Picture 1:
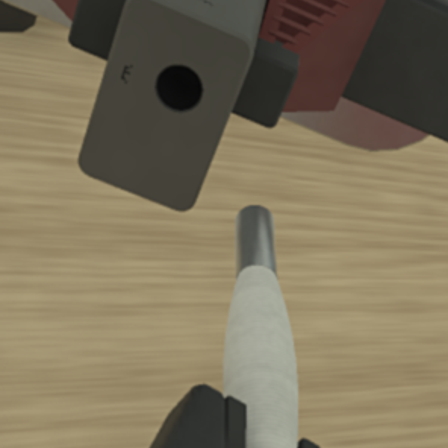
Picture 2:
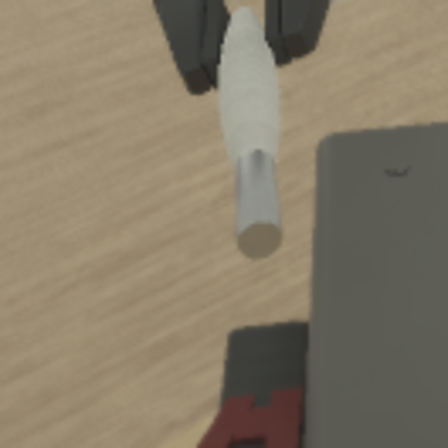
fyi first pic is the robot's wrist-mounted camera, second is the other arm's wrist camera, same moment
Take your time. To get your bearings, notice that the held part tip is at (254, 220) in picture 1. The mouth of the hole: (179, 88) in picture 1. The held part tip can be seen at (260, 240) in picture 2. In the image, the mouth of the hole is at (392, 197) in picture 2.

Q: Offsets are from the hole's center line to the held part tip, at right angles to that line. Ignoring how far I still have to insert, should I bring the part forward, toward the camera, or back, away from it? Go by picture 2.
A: I should bring it forward.

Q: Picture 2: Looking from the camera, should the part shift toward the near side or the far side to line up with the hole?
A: Near side

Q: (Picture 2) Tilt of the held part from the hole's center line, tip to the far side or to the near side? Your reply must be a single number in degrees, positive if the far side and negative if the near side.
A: -6

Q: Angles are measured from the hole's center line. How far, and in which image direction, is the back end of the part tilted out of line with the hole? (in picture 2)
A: 7° to the left

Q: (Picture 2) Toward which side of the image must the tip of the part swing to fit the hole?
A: Left

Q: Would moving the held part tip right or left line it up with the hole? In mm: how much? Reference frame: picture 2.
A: 13.1 mm right

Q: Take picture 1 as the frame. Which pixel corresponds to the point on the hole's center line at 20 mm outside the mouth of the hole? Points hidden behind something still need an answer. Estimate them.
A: (152, 155)

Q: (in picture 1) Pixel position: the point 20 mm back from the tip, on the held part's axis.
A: (258, 327)

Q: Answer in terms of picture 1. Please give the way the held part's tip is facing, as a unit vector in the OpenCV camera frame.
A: [-0.02, -0.70, 0.72]

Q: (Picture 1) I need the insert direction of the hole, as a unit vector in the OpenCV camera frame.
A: [0.07, -0.59, 0.80]

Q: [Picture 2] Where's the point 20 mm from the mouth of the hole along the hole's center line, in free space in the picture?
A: (385, 67)

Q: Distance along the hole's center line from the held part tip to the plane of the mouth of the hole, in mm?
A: 6.0 mm

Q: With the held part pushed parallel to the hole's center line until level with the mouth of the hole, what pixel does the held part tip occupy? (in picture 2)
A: (255, 287)

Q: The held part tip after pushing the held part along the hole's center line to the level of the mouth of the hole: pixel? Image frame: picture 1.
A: (257, 199)

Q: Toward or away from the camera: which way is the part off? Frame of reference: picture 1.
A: Away from the camera
